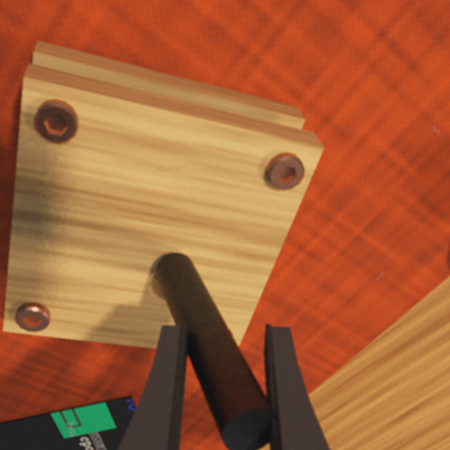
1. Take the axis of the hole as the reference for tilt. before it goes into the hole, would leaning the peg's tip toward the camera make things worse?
no

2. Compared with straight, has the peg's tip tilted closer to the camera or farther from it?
Farther from the camera.

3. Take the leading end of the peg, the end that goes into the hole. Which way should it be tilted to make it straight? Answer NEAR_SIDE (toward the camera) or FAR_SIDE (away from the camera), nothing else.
NEAR_SIDE

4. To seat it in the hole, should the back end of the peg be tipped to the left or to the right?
left

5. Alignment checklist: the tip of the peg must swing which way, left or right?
right

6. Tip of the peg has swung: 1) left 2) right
1

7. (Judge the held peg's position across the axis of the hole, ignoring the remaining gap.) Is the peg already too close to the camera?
Yes
